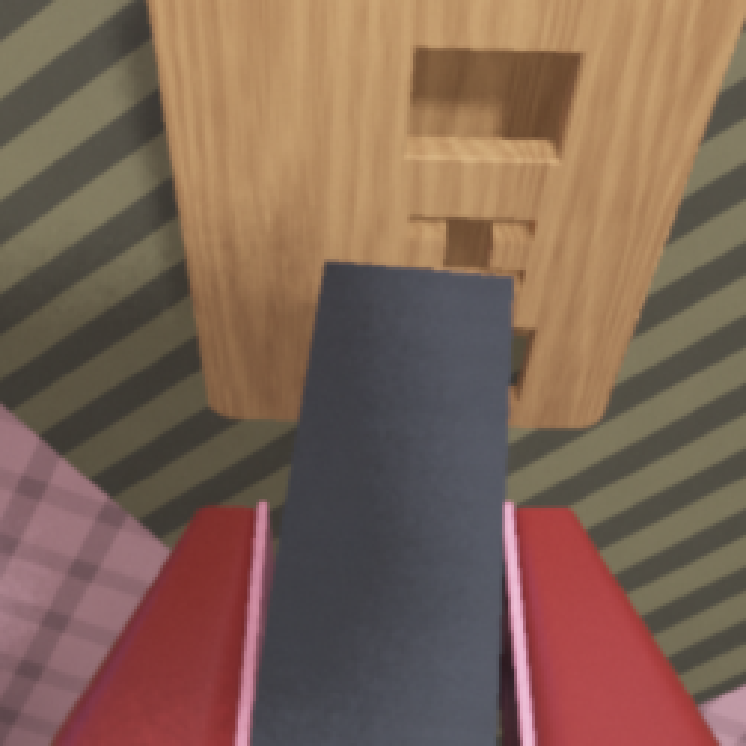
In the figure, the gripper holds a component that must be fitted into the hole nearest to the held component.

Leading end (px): (417, 311)
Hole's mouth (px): (489, 108)
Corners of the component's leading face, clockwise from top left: (324, 259), (514, 277), (500, 359), (332, 342)
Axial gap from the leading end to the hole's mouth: 27.3 mm
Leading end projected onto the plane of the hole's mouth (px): (415, 127)
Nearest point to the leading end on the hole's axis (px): (503, 293)
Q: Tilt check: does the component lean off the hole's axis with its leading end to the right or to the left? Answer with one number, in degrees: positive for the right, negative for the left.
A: 5.8
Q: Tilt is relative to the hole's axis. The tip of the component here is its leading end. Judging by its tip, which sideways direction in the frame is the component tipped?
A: Right
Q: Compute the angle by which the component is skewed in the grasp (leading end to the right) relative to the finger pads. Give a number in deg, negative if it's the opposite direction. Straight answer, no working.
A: 6.2
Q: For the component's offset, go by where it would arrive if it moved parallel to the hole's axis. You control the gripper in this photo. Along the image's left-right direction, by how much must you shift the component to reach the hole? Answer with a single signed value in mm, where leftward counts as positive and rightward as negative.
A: -9.6 mm
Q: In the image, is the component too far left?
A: Yes
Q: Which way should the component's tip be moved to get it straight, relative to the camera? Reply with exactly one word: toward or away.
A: away
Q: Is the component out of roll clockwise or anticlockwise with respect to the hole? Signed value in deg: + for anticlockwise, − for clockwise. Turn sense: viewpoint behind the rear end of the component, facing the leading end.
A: 2.1
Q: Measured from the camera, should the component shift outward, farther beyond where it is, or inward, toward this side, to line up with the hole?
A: Inward
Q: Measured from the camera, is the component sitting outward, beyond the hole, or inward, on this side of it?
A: Outward
